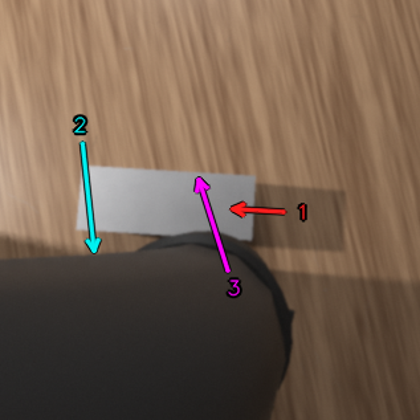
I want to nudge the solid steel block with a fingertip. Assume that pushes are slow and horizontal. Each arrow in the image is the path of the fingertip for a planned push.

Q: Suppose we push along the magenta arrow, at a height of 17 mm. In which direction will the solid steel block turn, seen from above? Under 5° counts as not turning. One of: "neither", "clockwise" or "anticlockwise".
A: anticlockwise
